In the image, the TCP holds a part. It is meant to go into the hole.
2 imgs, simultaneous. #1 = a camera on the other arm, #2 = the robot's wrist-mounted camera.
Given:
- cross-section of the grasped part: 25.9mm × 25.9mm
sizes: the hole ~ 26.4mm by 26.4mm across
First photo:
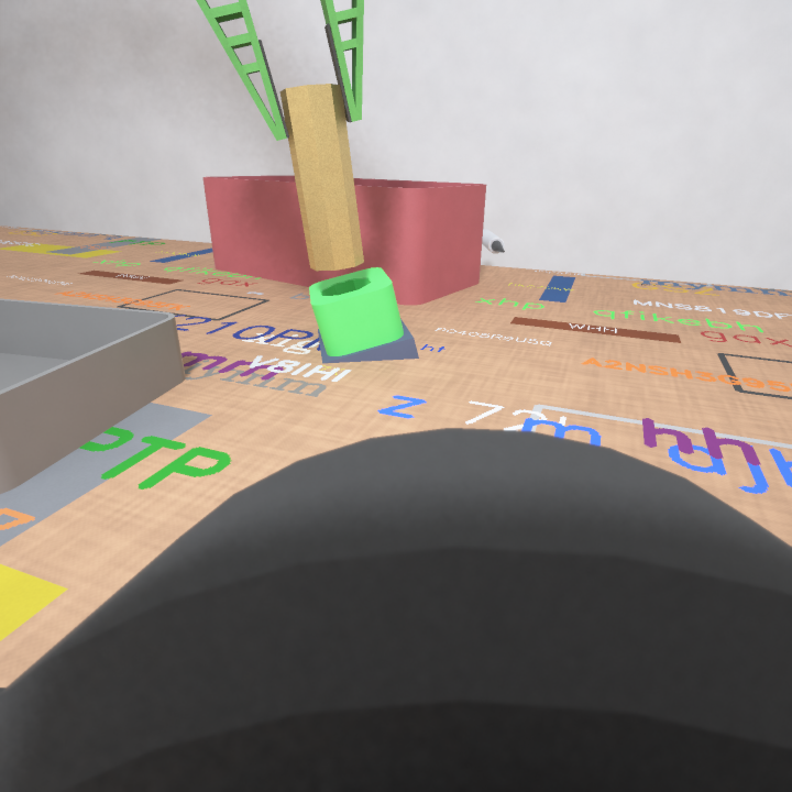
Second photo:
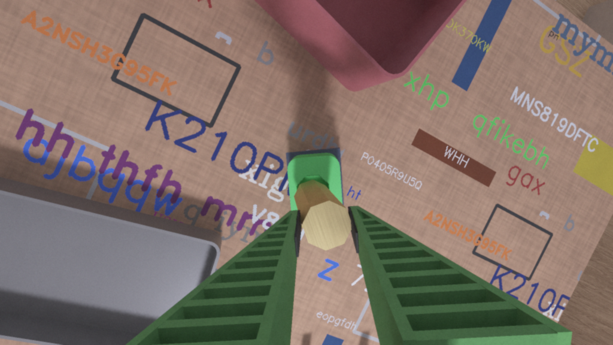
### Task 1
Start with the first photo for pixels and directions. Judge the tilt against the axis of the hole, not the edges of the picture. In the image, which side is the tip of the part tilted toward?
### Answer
Left
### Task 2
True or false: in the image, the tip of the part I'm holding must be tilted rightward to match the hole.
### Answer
True
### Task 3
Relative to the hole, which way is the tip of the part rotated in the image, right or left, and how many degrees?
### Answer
Left, 7 degrees
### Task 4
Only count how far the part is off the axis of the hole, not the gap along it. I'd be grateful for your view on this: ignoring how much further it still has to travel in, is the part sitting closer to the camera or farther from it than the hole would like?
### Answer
closer
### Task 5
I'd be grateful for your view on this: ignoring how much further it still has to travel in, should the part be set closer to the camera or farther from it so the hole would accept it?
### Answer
farther
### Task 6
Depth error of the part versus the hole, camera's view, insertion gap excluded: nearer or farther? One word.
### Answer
nearer
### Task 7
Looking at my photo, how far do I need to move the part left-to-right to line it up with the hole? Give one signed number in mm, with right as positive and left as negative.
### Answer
+1.1 mm
